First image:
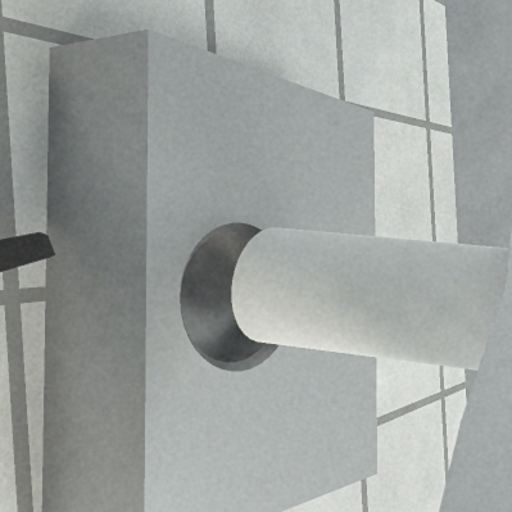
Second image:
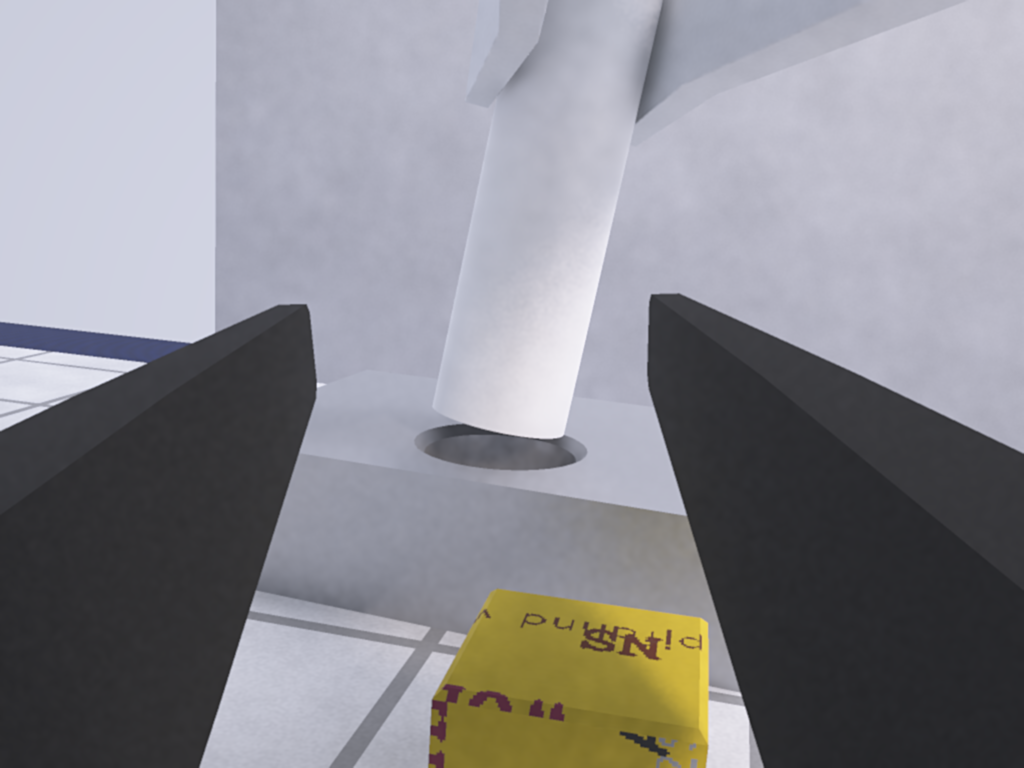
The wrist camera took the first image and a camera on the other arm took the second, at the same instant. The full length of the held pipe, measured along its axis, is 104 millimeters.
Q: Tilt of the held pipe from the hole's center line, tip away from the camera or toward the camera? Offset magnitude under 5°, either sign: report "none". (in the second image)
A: none

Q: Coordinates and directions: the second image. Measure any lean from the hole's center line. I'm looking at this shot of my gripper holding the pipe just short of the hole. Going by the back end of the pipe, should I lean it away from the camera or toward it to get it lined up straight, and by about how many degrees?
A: Toward the camera, 3.5°

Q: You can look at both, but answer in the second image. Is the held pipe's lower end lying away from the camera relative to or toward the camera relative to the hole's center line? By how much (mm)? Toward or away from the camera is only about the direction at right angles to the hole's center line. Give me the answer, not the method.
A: Away, 5.8 mm

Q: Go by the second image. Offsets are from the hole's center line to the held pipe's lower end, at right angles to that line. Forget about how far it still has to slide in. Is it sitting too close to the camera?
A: No

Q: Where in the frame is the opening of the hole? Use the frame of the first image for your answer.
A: [241, 296]

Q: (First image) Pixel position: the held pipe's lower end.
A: [271, 284]

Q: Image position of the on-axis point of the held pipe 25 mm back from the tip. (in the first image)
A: [370, 295]

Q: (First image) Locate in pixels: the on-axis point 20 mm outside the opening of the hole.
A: [315, 294]

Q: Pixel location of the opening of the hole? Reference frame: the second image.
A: [500, 444]

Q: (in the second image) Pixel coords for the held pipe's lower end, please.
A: [498, 419]

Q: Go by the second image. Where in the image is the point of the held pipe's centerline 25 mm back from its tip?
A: [525, 293]

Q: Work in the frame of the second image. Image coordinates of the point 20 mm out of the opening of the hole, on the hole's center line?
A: [507, 340]

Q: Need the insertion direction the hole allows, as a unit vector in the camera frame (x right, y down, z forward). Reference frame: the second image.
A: [-0.07, 0.98, 0.20]

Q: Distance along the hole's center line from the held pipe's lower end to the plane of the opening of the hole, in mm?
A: 3.5 mm

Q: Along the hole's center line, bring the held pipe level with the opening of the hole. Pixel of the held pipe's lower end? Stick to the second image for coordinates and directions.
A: [497, 436]

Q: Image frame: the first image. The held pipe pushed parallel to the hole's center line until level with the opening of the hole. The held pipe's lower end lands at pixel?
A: [259, 285]

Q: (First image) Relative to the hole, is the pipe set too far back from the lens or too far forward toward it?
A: Too far back from the lens, 5.3 mm.

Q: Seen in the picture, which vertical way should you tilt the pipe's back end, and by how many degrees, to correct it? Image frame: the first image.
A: Up, 7.1°
